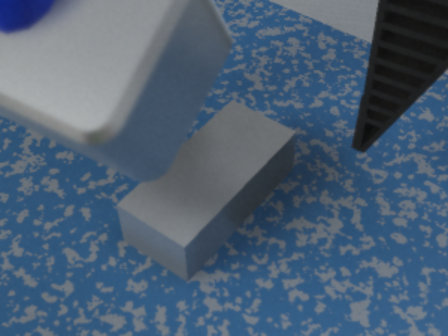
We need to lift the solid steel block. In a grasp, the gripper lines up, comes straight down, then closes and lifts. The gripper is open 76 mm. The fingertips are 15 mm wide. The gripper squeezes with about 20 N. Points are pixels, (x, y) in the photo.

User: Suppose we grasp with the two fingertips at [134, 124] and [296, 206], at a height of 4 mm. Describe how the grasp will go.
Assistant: It's held firmly, and lifts cleanly.
